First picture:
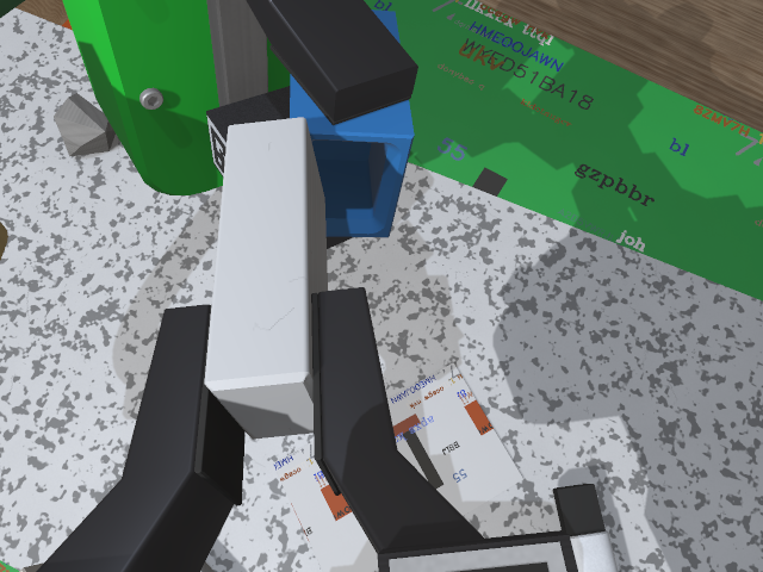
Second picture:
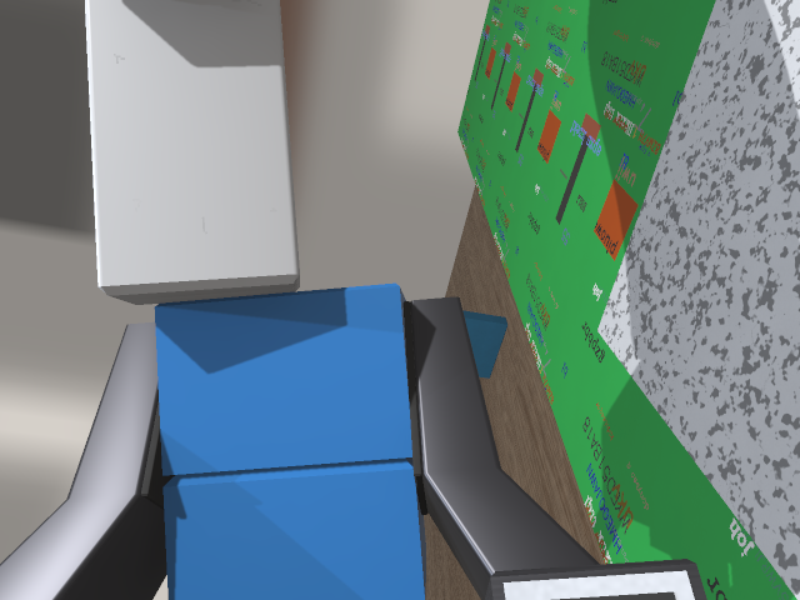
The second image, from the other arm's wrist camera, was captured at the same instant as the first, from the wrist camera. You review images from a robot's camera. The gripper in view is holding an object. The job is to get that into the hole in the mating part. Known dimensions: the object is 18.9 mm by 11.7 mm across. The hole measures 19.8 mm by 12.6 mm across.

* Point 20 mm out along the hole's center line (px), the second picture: (285, 142)
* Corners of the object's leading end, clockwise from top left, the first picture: (233, 124), (301, 117), (320, 195), (262, 201)
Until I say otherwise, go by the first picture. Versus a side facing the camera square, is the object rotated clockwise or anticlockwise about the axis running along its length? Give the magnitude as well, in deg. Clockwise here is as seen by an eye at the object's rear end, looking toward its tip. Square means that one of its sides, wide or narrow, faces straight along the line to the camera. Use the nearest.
13 degrees anticlockwise
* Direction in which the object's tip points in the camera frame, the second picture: [0.09, 0.99, -0.08]
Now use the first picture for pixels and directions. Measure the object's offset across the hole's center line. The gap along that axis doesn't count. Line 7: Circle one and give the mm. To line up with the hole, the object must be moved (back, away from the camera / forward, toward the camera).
Back, away from the camera, 7.3 mm
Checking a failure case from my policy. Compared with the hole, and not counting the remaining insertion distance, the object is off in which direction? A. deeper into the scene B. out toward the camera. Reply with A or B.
B
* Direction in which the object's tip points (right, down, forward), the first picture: [-0.08, -0.84, 0.54]
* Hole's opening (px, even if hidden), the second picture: (295, 300)
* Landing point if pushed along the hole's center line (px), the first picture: (280, 161)
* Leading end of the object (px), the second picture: (210, 295)
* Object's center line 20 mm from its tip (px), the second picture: (198, 111)
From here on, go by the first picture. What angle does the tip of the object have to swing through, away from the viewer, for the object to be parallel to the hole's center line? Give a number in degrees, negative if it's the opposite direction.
0
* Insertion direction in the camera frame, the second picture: [0.08, 0.99, -0.08]
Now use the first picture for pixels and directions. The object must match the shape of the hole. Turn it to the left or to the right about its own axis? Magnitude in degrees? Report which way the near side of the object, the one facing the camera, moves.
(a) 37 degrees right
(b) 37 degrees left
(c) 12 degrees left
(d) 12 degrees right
d
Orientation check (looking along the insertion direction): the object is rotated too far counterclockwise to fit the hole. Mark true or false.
True
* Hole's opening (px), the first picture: (345, 191)
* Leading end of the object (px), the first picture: (280, 162)
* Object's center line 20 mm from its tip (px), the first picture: (278, 264)
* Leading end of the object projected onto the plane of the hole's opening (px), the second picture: (210, 297)
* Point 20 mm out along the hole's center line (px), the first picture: (351, 288)
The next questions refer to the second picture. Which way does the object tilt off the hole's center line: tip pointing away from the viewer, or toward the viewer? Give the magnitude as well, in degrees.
0 degrees
